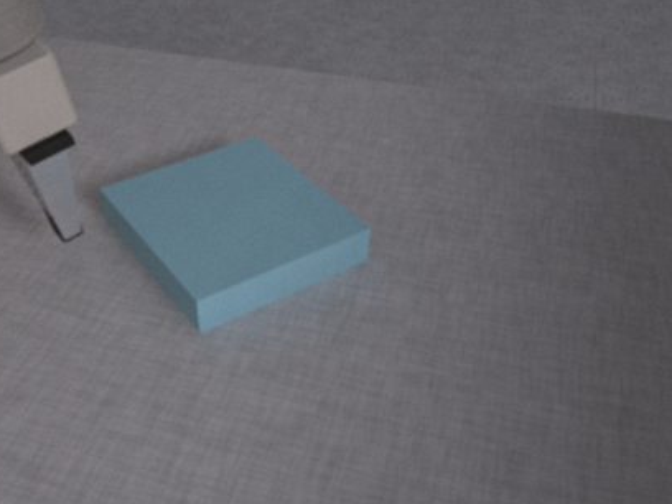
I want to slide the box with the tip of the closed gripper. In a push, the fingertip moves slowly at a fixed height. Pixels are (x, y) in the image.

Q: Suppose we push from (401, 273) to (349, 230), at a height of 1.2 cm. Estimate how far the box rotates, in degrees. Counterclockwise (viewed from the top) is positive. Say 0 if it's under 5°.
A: 11
